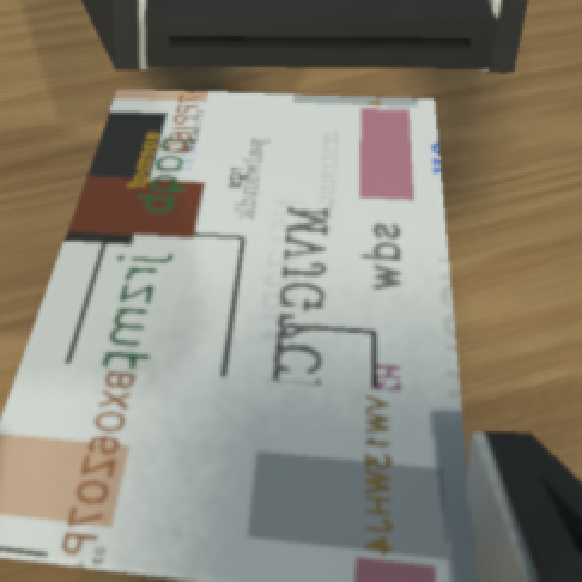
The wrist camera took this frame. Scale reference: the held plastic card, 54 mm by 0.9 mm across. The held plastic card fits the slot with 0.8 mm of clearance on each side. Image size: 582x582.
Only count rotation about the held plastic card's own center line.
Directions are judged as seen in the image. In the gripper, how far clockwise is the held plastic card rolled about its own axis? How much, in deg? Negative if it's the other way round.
-4
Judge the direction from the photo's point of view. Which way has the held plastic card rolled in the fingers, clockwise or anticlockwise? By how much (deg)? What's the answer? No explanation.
4° anticlockwise
